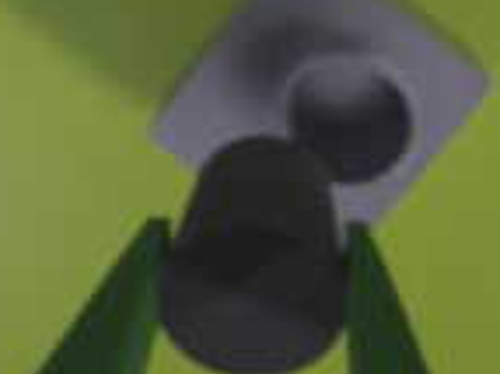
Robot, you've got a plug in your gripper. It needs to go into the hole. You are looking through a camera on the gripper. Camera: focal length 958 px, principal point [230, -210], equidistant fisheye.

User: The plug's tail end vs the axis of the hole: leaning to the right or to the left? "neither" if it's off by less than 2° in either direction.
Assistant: neither

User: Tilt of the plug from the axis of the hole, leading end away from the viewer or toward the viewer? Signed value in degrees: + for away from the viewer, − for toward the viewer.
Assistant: -6

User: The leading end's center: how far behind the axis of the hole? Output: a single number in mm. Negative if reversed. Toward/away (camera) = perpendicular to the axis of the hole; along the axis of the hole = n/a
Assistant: +0.1
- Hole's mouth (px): [349, 127]
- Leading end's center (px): [263, 195]
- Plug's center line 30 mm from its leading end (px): [253, 290]
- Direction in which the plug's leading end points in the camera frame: [0.08, -0.07, 0.99]
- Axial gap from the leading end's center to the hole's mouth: 36.7 mm
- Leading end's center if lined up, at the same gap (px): [359, 193]
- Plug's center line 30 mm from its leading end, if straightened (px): [253, 272]
